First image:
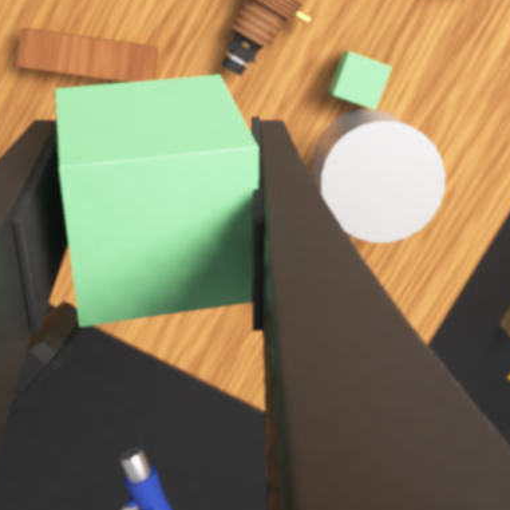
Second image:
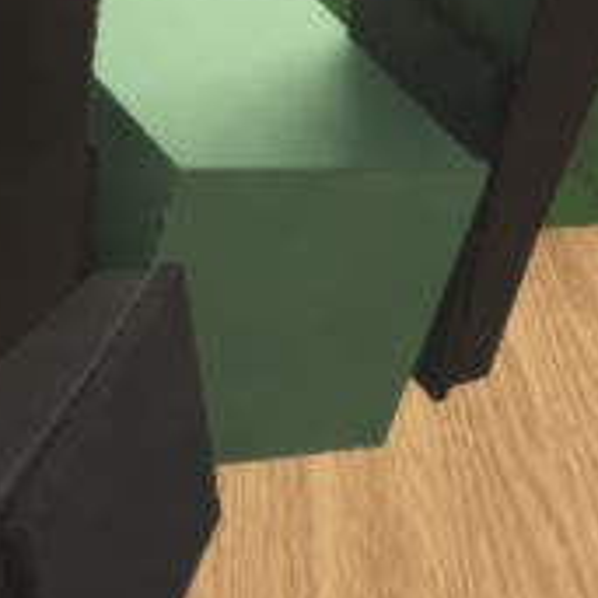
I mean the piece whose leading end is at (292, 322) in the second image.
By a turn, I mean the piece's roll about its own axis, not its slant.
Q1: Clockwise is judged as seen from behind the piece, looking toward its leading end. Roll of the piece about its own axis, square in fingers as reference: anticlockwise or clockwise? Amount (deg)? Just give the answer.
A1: 13° anticlockwise
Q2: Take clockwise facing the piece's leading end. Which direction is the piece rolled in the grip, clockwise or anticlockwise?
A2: clockwise
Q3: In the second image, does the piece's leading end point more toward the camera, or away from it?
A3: toward
